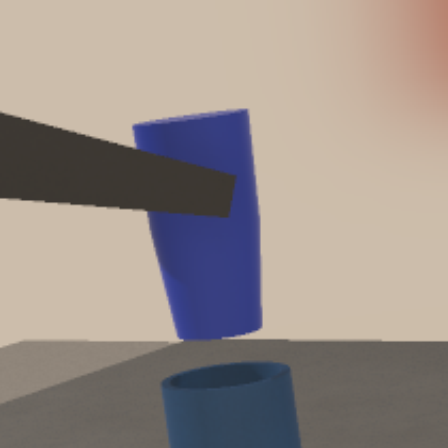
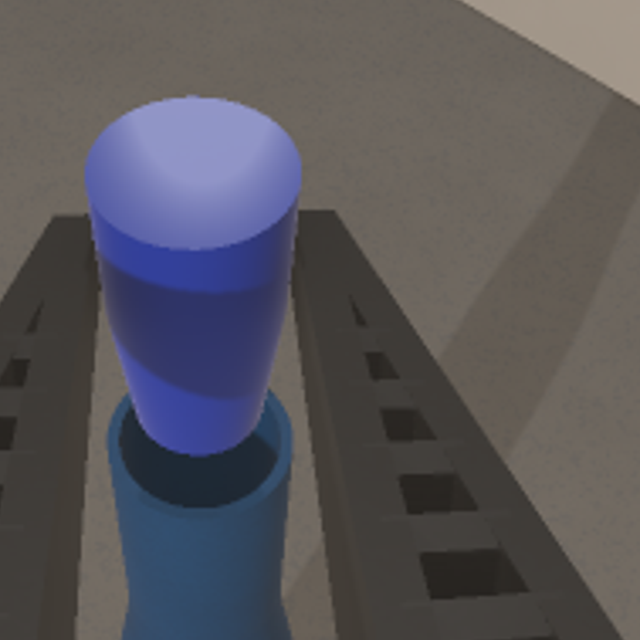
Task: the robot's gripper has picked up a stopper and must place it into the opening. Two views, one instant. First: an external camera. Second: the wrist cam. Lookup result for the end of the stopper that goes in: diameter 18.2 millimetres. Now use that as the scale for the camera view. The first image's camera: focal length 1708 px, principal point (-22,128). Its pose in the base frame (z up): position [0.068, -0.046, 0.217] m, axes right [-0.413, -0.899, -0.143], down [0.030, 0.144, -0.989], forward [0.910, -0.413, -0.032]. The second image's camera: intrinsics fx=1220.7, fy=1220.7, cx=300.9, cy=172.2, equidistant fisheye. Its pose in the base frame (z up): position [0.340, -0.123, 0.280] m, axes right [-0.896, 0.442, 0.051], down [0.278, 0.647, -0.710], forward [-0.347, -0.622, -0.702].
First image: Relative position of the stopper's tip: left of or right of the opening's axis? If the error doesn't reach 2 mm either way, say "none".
none
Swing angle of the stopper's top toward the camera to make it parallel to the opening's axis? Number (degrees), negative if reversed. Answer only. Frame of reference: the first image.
0
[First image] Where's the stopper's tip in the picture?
(219,331)
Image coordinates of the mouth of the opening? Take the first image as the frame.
(225,375)
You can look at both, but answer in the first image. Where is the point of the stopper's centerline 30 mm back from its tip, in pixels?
(194,152)
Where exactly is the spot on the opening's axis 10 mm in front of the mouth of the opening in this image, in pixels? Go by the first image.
(216,316)
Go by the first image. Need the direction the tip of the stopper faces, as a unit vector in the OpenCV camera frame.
[0.14, 0.99, 0.03]
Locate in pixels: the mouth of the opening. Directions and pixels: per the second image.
(199,438)
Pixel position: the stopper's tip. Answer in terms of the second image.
(198,401)
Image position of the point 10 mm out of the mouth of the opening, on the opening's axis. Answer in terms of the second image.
(198,389)
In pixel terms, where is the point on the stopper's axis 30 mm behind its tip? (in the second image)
(194,214)
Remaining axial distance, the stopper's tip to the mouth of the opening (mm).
7.4 mm
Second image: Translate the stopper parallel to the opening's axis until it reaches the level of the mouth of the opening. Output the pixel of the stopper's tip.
(199,437)
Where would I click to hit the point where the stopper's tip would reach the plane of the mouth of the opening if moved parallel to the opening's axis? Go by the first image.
(225,375)
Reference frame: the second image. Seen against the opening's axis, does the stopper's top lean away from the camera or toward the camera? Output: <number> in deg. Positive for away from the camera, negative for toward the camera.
0
